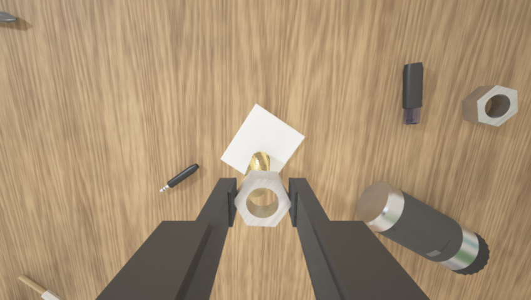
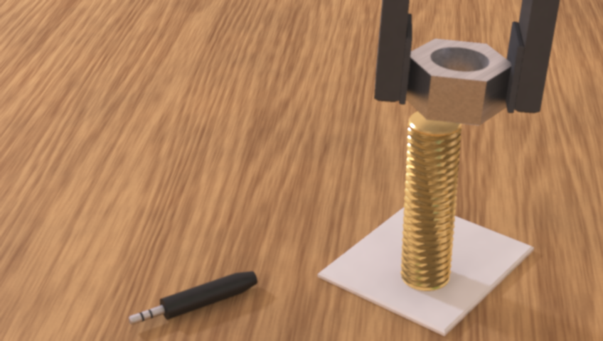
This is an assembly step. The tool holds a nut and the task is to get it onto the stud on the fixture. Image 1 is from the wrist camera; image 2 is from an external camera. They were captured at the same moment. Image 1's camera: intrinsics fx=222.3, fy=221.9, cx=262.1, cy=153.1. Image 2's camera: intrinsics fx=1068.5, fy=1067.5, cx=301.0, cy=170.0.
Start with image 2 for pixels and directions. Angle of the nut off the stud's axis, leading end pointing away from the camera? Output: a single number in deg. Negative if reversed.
-1.4
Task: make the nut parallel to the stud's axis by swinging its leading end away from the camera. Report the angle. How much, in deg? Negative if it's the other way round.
1.4
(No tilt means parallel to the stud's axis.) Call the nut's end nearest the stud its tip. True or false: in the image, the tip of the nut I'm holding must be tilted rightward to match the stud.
True
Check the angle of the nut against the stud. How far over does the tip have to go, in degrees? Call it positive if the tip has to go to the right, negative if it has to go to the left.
+3.0°
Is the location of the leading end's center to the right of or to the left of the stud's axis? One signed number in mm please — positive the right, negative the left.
6.3
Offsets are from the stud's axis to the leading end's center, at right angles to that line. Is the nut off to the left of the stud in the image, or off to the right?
It's off to the right.
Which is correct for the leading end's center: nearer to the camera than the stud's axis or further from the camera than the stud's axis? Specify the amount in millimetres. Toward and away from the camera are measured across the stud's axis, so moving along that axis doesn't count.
1.1 mm nearer
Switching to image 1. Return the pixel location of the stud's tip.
(254, 185)
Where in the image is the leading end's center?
(262, 192)
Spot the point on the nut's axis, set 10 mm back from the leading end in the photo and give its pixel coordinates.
(262, 198)
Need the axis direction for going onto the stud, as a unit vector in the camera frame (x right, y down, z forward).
[0.05, -0.24, 0.97]
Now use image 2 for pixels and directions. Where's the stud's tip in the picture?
(435, 120)
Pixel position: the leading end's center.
(454, 102)
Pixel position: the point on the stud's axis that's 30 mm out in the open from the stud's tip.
(440, 44)
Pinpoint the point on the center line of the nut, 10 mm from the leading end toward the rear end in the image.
(457, 77)
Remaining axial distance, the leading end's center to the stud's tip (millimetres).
8.2 mm
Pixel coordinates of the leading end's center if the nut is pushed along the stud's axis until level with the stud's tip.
(452, 122)
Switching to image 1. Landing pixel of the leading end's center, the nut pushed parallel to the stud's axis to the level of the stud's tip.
(263, 187)
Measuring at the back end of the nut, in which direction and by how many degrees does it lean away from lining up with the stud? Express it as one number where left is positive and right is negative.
-2.8°
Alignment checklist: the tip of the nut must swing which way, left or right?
right
